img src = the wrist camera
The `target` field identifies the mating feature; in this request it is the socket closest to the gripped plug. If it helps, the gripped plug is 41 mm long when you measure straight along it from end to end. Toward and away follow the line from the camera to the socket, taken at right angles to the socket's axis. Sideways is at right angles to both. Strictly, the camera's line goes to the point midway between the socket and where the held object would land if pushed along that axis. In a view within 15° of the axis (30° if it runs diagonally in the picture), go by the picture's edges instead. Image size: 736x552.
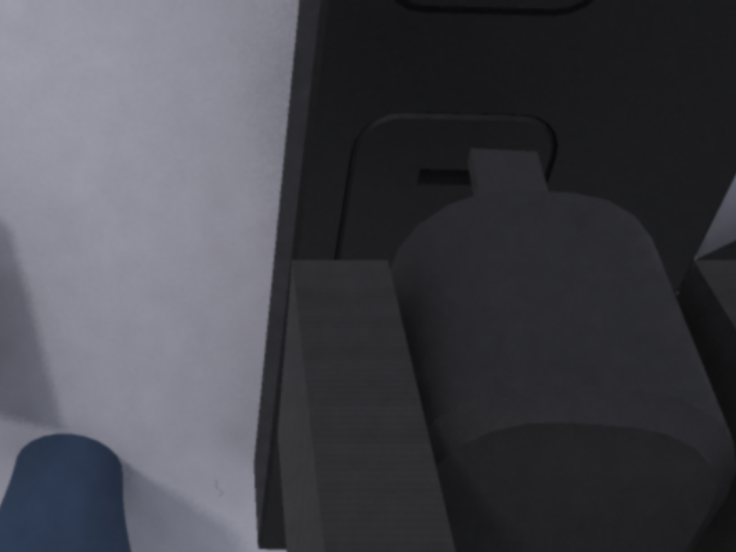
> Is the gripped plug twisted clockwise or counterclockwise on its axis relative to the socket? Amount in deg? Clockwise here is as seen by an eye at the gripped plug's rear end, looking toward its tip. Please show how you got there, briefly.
Across its tip, its midline runs from (456, 209) to (518, 212)
Matched to the socket, that would run from (456, 208) to (518, 213)
So it's rolled about 2° counterclockwise
So: 2 degrees counterclockwise

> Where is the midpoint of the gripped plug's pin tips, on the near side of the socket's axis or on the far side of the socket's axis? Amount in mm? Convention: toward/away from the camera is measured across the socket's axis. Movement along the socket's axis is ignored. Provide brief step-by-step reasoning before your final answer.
Tip at (487, 210), socket at (436, 225)
Gap along the axis ≈ 9.5 mm
Pushed straight in, it lands at (468, 162)
Its miss has a component of 47.3 px to the near side
Scale that way ≈ 7.3 px/mm
Offset = 47.3 / 7.3 = 6.5 mm
So: 6.5 mm to the near side

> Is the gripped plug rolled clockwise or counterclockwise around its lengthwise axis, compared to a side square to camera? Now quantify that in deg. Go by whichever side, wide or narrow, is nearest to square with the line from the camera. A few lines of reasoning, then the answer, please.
Across its tip, its midline runs from (456, 209) to (518, 212)
Square to the camera, that would run from (456, 218) to (519, 203)
So it's rolled about 21° clockwise
So: 21 degrees clockwise

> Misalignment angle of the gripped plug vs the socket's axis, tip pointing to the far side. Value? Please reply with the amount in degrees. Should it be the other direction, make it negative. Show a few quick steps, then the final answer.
Tip at (487, 210)
30 mm back along its center line: (527, 420)
If it were straight, that would be at (568, 422)
The difference has a component of 12.1 px to the near side
At about 8.19 px/mm, that's 12.1 / 8.19 = 1.5 mm
Its rear end leans asin(1.5 / 30) = 3° that way, so its tip points to the far side
So: 3
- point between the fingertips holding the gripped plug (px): (509, 351)
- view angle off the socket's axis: 37 degrees
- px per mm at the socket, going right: 9.0
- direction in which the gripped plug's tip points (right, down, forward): [0.11, -0.71, 0.69]
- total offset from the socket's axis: 8.5 mm
